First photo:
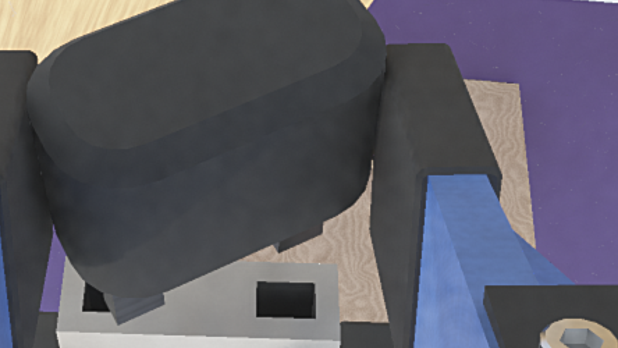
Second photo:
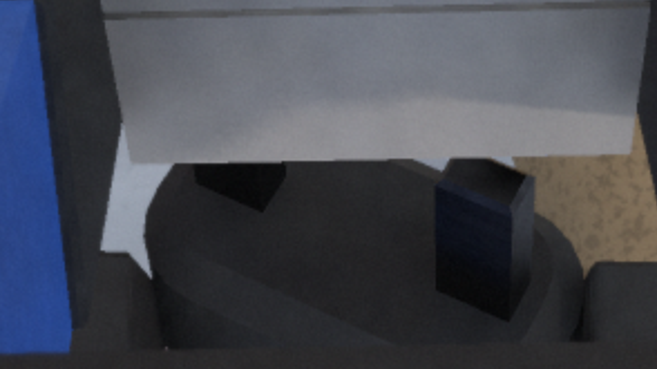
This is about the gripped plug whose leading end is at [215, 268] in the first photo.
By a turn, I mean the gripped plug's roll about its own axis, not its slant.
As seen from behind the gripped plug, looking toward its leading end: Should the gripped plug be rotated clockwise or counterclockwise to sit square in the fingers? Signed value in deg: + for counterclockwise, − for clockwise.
-26
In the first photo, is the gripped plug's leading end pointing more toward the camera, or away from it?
away
